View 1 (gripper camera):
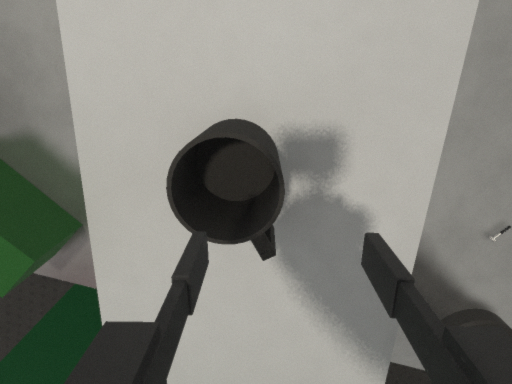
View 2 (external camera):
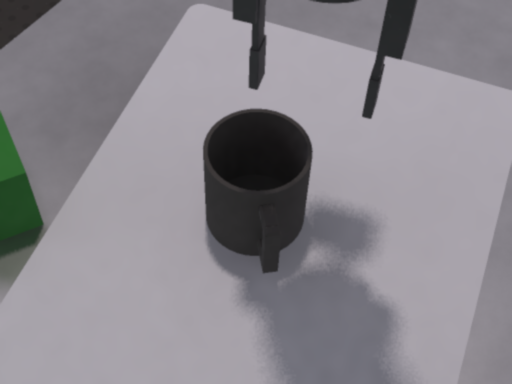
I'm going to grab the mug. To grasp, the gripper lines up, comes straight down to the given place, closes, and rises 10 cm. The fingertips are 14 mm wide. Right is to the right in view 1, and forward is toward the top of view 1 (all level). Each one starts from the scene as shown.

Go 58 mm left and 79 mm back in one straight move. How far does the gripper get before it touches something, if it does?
All the way

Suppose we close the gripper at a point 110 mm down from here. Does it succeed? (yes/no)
yes

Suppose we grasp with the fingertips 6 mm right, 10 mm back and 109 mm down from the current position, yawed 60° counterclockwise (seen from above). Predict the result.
A finger hits the mug on the way in.

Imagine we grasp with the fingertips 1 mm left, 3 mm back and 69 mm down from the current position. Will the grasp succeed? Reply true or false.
false

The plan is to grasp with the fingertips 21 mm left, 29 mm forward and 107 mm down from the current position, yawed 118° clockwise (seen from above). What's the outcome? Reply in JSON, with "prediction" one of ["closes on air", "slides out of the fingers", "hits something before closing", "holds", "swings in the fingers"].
{"prediction": "holds"}

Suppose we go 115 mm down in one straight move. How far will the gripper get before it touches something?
All the way

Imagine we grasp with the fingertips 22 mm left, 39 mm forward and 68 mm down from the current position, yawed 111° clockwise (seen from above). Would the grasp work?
No

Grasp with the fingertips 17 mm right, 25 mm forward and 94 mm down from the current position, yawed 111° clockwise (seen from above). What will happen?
A finger hits the mug on the way in.
